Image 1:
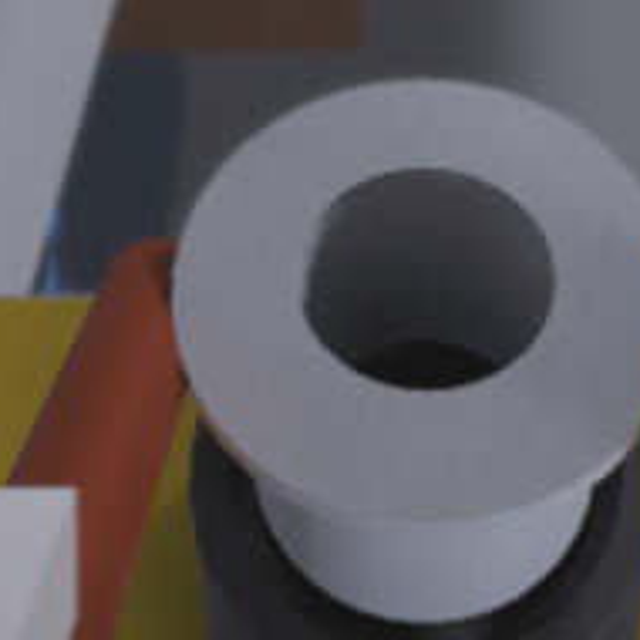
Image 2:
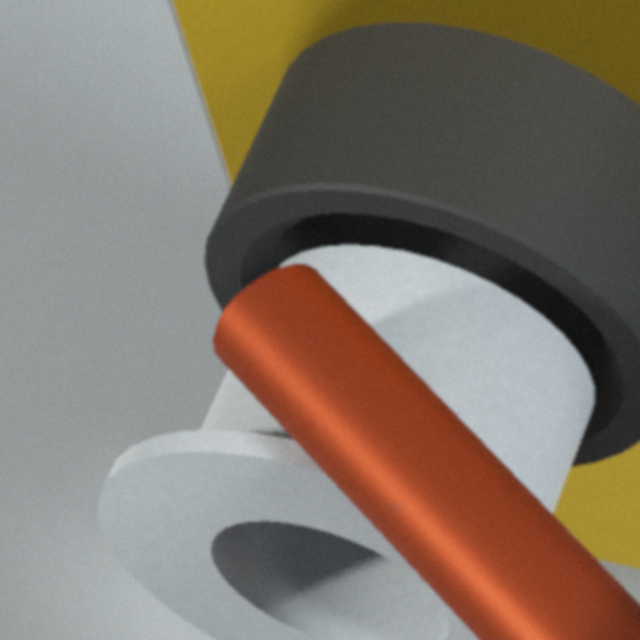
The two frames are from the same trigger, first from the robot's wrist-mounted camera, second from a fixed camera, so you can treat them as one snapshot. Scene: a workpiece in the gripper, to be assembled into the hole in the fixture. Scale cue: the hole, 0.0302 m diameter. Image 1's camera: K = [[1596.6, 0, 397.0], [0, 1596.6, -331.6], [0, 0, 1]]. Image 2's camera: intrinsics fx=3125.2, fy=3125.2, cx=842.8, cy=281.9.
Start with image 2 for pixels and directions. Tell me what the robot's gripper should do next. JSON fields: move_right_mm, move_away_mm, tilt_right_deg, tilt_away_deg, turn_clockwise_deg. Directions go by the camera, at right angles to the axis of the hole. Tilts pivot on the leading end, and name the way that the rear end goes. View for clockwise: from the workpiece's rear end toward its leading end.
{"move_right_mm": -0.3, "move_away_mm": -0.1, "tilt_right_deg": 0, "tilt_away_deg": 0, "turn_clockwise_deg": 0}
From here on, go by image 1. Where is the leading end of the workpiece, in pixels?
(423, 444)
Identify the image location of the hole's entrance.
(425, 450)
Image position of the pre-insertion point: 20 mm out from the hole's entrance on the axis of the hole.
(427, 309)
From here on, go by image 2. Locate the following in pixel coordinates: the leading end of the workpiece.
(429, 350)
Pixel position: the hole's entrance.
(431, 337)
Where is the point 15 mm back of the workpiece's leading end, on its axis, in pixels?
(367, 499)
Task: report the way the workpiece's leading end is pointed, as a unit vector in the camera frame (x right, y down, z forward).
[0.27, -0.80, 0.54]
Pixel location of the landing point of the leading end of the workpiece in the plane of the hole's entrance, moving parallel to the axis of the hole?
(434, 338)
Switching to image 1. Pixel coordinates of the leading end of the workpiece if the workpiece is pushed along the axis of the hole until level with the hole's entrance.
(423, 453)
